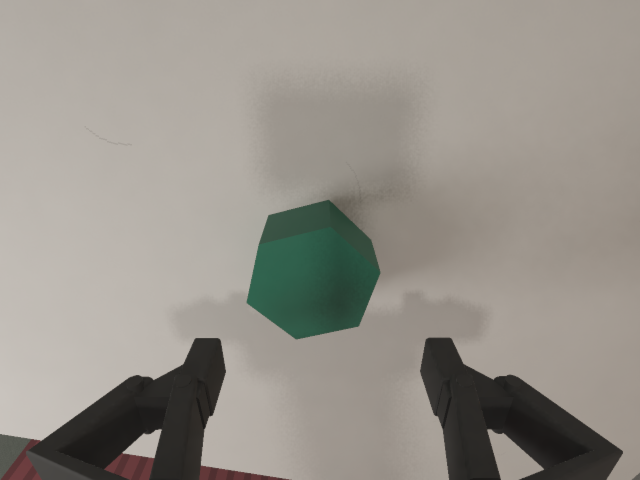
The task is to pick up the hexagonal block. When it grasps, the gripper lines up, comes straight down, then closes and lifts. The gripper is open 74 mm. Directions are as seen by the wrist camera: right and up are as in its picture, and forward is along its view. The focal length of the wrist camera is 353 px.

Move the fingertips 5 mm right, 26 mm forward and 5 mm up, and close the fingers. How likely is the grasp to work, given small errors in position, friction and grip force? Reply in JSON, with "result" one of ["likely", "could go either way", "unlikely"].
{"result": "unlikely"}
